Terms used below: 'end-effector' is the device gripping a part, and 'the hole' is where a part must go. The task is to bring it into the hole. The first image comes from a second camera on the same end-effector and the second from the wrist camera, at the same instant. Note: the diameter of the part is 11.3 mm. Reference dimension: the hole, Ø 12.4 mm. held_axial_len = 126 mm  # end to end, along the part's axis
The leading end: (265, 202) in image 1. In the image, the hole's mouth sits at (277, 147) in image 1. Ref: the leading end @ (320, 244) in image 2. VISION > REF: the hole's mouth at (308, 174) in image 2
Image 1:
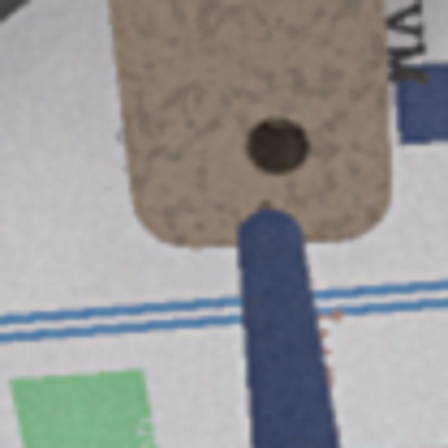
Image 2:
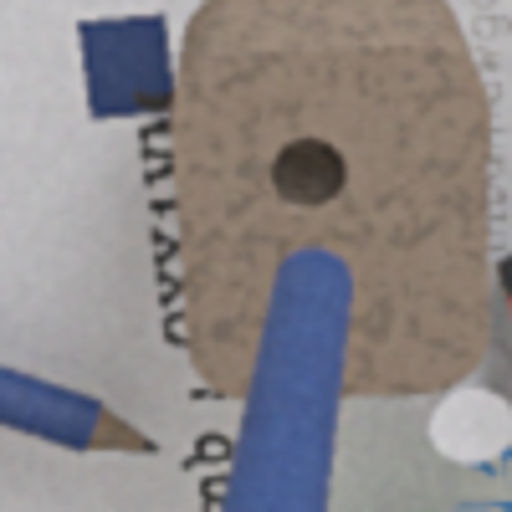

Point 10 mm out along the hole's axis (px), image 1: (275, 166)
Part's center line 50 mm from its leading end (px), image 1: (283, 348)
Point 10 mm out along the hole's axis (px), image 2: (310, 198)
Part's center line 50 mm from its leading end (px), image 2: (291, 408)
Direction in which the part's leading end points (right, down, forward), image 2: [0.11, -0.34, 0.93]
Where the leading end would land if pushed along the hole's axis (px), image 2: (314, 175)
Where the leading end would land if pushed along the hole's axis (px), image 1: (273, 146)

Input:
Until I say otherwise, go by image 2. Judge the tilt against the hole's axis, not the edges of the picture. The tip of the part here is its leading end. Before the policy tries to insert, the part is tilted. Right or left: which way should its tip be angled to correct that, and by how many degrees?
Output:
Left, 6 degrees

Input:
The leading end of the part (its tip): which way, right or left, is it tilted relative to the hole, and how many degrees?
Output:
Right, 6°

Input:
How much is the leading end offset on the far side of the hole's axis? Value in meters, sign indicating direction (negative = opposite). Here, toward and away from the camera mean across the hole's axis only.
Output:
+0.0002
